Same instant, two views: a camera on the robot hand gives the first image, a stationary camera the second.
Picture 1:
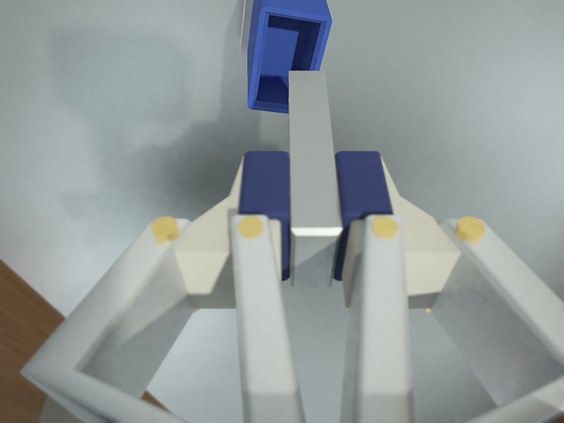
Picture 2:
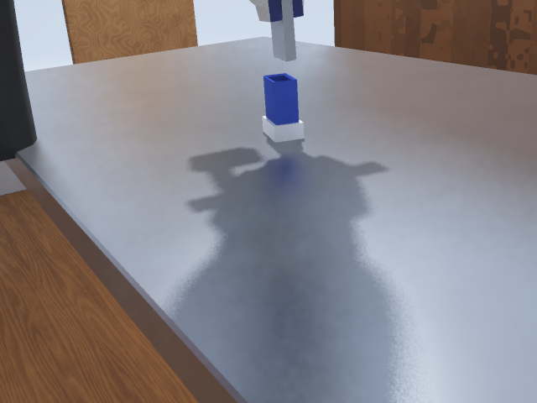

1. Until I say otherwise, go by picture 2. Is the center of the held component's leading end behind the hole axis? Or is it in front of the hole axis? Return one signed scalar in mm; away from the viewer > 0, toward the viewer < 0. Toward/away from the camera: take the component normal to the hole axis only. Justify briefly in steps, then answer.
Picture 2: leading end at (284,58), hole at (279,77)
Picture 1: leading end at (305,103), hole at (286,66)
Let g be the gap along the axis, d the offset away from picture 2's camera, and s the offset to the right in picture 2
s ≈ 5.1 mm
In picture 2 it looks 14.9 mm out along the axis: 0.98 g + 0.19 d = 14.9
In picture 1 it looks 10.5 mm out along the axis: 0.5 g - 0.73 d + 0.47 s = 10.5
Solving: g = 15.3 mm, d = -0.6 mm
=> -0.6
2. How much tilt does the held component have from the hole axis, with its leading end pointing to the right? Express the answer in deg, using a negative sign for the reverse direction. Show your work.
Leading end at (284,58)
30 mm back along its center line: (281,21)
If it were straight, that would be at (282,20)
The difference has a component of 1.0 px to the left
At about 1.25 px/mm, that's 1.0 / 1.25 = 0.8 mm
Its rear end leans asin(0.8 / 30) = 2° that way, so its leading end points to the right
=> 2
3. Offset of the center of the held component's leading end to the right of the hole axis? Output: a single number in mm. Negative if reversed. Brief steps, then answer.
Leading end at (284,58), hole at (279,77)
Gap along the axis ≈ 15.3 mm
Pushed straight in, it lands at (285,77)
Its miss has a component of 6.2 px to the right
Scale that way ≈ 1.2 px/mm
Offset = 6.2 / 1.2 = 5.2 mm
=> 5.2
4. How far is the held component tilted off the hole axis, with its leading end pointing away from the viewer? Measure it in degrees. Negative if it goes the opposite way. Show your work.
If it were straight, the held component would be seen about 81° from end-on
It's seen about 77° from end-on
Its rear end leans 81 - 77 = 4° toward the viewer, so its leading end points away from the viewer
=> 4
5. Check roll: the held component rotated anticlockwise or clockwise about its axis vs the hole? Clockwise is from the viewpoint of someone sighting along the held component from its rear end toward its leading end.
Anticlockwise
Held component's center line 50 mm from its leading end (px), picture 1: (313,253)
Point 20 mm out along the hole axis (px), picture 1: (291,105)
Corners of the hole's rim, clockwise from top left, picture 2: (266,75), (283,73), (293,79), (275,81)
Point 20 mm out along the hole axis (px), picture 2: (278,53)
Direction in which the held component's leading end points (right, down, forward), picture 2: [0.09, 0.89, 0.44]
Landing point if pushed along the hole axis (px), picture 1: (300,75)
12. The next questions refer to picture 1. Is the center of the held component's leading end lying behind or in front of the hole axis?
Behind
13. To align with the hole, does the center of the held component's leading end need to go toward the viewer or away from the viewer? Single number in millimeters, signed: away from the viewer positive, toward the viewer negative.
-3.5
